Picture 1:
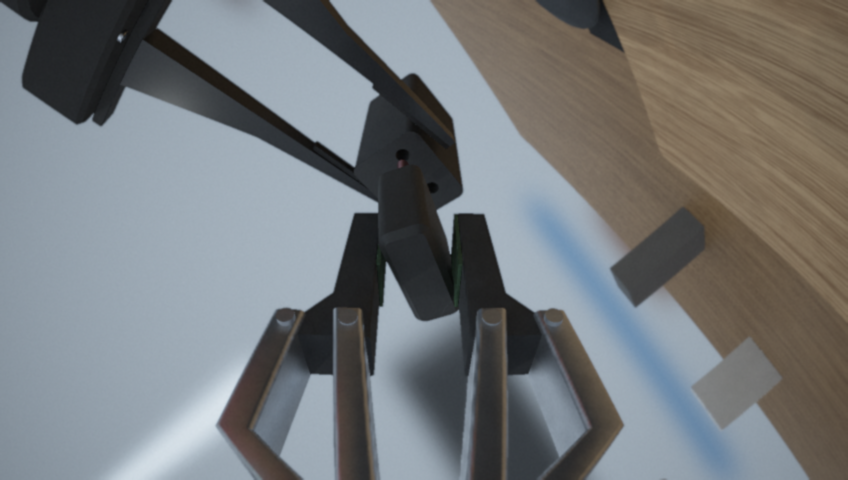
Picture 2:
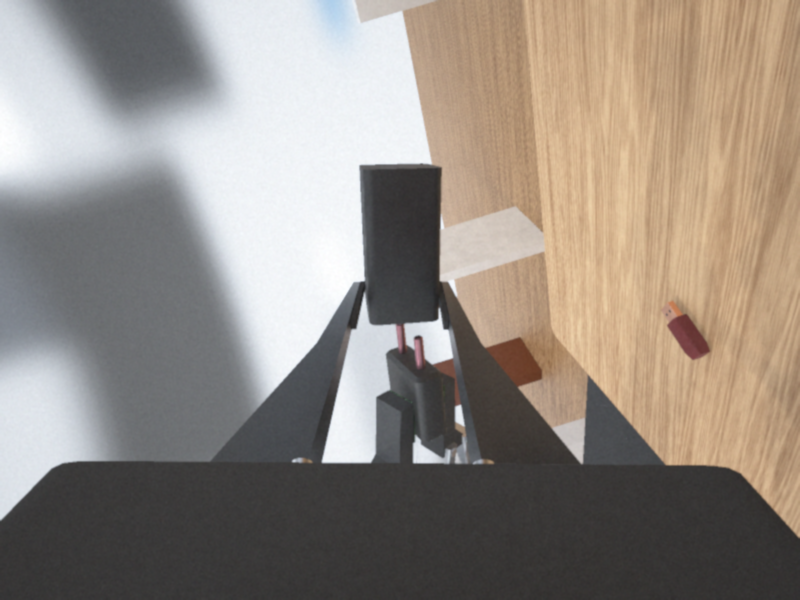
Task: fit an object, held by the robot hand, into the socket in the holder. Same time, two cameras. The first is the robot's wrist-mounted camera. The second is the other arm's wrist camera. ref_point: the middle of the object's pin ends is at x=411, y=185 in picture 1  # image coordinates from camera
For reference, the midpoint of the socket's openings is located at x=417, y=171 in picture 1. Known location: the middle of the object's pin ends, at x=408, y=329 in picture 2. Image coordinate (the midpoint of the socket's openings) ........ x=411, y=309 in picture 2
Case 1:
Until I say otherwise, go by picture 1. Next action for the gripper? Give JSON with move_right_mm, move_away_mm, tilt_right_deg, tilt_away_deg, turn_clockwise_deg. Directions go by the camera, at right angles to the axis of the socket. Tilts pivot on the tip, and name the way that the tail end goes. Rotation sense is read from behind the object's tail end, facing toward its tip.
{"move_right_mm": 2.4, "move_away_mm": 0.1, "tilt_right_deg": -4, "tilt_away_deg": 3, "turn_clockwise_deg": -19}
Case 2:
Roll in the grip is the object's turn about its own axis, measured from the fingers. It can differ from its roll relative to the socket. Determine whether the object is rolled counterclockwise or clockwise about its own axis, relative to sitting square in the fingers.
Counterclockwise
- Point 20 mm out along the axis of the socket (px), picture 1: x=417, y=201
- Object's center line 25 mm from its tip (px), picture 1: x=415, y=224
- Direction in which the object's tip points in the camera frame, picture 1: [-0.08, -0.61, 0.79]
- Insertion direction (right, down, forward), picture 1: [-0.01, -0.65, 0.76]
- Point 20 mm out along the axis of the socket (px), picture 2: x=411, y=347
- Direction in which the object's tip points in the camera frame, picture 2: [-0.11, -0.93, -0.36]
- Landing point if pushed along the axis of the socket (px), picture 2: x=408, y=310
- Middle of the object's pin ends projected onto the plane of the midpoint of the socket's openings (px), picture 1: x=411, y=171
